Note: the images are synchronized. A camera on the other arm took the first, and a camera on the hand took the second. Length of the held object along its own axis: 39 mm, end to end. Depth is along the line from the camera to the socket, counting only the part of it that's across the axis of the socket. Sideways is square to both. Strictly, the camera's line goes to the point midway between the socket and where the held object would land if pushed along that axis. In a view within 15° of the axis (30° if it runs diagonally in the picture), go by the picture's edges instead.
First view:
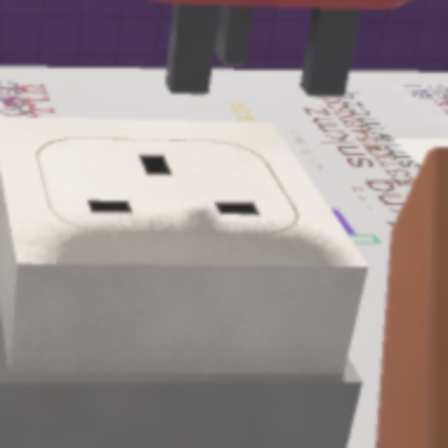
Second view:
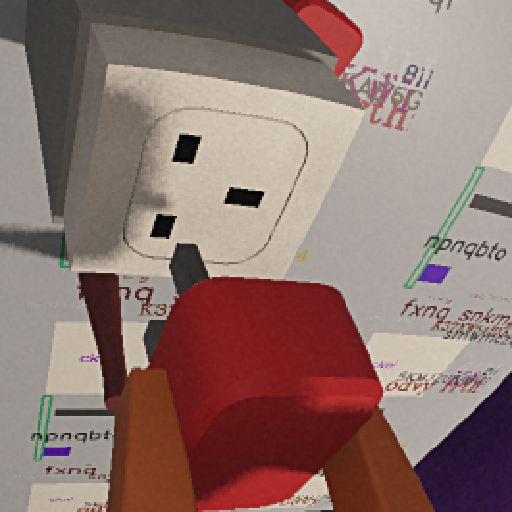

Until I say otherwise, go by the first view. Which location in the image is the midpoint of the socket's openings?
(163, 182)
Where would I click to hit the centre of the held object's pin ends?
(239, 72)
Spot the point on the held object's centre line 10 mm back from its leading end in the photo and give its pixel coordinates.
(247, 13)
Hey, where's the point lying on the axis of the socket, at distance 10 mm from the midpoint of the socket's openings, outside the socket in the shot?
(170, 130)
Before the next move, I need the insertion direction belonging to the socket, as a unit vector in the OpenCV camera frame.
[-0.06, 0.87, 0.49]
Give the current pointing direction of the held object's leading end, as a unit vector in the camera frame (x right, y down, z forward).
[-0.06, 0.89, 0.46]
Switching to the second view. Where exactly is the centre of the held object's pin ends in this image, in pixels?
(209, 294)
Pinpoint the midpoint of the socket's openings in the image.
(214, 193)
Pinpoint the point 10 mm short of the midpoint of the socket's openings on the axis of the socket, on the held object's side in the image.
(226, 223)
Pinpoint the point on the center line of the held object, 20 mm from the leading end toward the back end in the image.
(236, 373)
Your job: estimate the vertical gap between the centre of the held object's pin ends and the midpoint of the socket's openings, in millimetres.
22.4
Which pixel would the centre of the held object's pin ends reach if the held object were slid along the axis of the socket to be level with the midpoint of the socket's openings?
(186, 222)
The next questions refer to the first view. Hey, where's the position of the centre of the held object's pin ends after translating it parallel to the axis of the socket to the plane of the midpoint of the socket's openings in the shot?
(220, 194)
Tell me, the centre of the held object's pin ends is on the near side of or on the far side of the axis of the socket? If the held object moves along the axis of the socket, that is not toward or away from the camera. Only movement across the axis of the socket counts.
Near side
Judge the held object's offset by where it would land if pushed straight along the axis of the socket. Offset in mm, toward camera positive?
1.6 mm
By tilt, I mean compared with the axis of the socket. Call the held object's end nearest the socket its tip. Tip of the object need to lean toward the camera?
No
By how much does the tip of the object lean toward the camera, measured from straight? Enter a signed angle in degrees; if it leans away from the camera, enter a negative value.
2°
